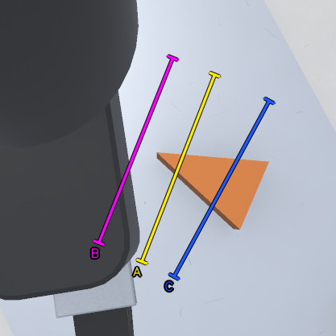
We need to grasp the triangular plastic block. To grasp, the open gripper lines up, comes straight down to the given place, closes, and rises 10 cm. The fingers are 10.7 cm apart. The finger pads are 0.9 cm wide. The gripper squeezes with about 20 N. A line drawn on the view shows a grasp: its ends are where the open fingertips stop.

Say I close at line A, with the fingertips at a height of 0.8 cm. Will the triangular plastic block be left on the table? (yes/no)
no
